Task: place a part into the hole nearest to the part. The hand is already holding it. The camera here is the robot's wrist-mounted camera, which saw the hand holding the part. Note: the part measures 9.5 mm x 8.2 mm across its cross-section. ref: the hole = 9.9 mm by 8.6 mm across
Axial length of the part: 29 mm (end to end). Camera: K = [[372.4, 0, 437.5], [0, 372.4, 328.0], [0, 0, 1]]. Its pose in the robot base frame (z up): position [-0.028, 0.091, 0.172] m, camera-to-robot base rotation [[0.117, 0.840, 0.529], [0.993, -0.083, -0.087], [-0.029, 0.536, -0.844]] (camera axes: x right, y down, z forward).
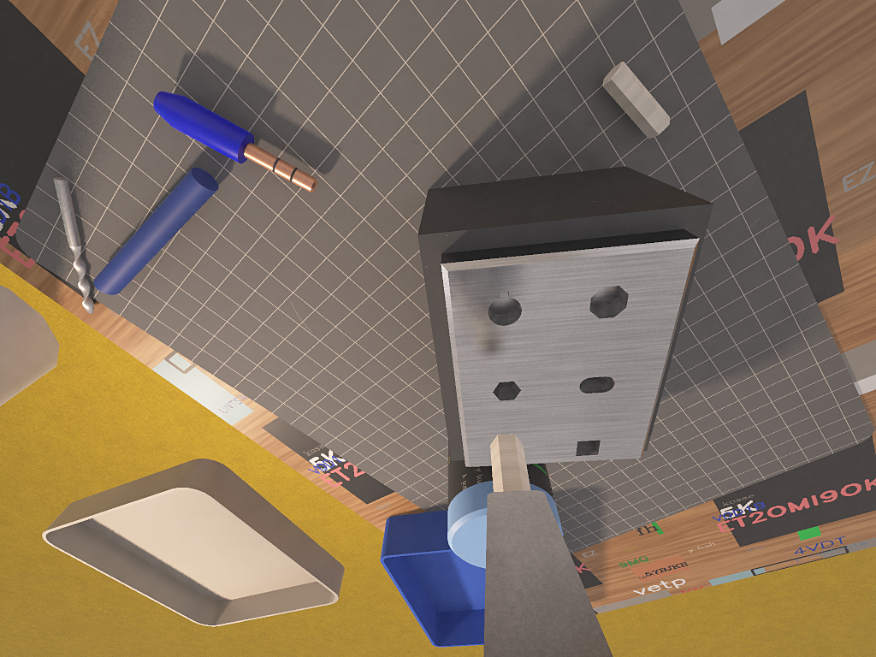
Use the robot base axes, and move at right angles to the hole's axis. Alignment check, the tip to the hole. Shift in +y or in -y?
+y

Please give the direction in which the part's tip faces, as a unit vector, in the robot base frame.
[0.03, 0.03, -1.00]

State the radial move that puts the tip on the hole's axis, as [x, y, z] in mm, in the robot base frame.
[1.8, 3.2, 0.0]
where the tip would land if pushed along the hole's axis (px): (497, 388)

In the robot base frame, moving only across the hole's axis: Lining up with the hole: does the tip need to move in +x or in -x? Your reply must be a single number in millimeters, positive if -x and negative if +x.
-1.8
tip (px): (506, 443)
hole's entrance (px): (506, 391)
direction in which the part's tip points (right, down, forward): [0.06, -0.51, 0.86]

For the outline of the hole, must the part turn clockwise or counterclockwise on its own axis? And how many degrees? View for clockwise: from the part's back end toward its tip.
0 degrees
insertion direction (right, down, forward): [0.03, -0.54, 0.84]

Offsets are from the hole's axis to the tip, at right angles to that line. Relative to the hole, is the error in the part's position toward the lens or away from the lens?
Toward the lens

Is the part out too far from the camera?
No
